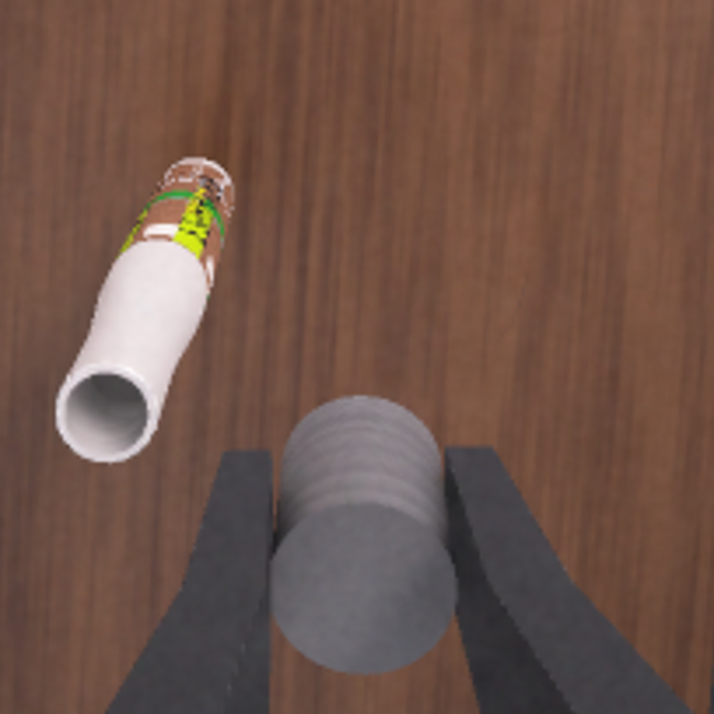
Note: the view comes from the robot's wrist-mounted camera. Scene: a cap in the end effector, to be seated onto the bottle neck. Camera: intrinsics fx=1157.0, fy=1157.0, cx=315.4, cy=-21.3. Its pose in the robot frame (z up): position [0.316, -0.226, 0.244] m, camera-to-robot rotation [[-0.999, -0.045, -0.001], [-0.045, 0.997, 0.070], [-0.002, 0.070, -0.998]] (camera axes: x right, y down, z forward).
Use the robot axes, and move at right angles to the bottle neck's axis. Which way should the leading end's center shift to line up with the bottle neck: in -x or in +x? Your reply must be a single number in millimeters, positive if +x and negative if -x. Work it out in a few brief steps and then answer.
Move right ≈ -31.3 mm, along [-0.99, 0.12, 0.00]
Move away from the camera ≈ 2.2 mm, along [0.12, 0.99, 0.00]
x: -31.3 × -0.99 + 2.2 × 0.12 = 31.3 mm
Answer: +31.3
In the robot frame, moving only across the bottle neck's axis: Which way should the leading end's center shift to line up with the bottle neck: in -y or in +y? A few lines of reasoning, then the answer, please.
Move right ≈ -31.3 mm, along [-0.99, 0.12, 0.00]
Move away from the camera ≈ 2.2 mm, along [0.12, 0.99, 0.00]
y: -31.3 × 0.12 + 2.2 × 0.99 = -1.6 mm
Answer: -y
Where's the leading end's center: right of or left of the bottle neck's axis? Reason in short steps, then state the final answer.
Leading end at [361, 469], bottle neck at [106, 413]
Gap along the axis ≈ 8.3 mm
Pushed straight on, it lands at [359, 436]
Its miss has a component of 253.4 px right
Scale that way ≈ 8.09 px/mm
Offset = 253.4 / 8.09 = 31.3 mm
Answer: right
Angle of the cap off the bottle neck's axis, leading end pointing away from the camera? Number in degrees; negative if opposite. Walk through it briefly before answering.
If it were straight, the cap would be seen about 27° from end-on
It's seen about 31° from end-on
Its tail end leans 31 - 27 = 4° away from the camera, so its leading end points towards the camera
Answer: -4
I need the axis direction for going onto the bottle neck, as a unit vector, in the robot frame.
[0.00, 0.00, -1.00]
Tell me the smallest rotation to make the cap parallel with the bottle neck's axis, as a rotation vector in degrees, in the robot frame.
[4, -2, 0]
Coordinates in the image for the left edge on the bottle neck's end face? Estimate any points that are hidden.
[55, 405]
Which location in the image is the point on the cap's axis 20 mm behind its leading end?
[362, 583]
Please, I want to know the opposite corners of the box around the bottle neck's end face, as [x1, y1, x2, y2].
[54, 363, 157, 463]
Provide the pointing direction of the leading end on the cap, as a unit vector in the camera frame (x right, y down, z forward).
[0.04, -0.15, 0.99]
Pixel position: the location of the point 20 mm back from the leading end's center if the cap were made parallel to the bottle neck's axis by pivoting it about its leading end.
[369, 568]
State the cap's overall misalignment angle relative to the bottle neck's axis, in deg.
5 degrees
